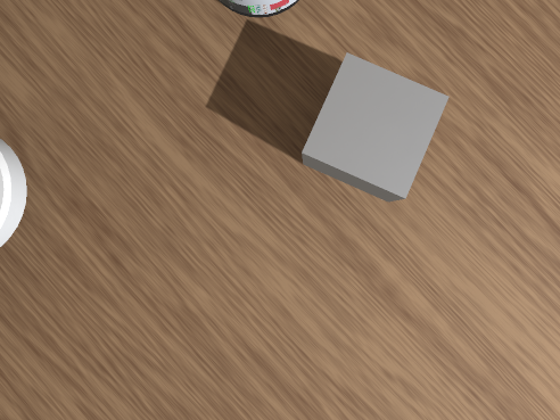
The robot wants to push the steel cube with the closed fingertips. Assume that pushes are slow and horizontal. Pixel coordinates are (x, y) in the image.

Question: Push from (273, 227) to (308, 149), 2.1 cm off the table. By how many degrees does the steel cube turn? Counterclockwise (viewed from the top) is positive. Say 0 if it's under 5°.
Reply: -28

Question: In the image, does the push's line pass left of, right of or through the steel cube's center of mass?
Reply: Left of it

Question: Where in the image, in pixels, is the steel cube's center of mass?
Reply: (369, 133)
